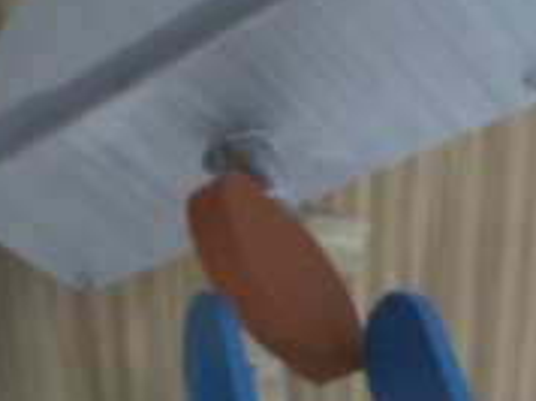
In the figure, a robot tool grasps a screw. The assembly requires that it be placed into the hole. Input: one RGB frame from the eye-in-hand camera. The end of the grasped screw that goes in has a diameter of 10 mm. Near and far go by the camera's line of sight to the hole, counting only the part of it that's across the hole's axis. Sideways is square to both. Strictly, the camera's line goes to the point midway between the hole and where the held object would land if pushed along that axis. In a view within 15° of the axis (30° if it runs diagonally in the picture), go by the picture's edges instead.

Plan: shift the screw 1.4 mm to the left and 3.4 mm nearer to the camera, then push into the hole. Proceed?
No. That move goes the wrong way. Tilt the screw's back end 4.0° to the left and 5.2° further from the camera, pivoting on its tip. Shift the screw 1.4 mm to the left and 3.4 mm further from the camera. Then slide it straight in.
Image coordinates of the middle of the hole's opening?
(236, 159)
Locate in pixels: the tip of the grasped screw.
(244, 151)
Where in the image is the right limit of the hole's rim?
(271, 153)
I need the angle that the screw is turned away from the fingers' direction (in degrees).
6.9
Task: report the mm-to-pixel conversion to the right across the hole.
6.5
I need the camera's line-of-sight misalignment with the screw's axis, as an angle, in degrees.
46.5
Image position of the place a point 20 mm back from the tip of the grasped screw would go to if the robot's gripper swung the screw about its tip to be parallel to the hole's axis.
(262, 253)
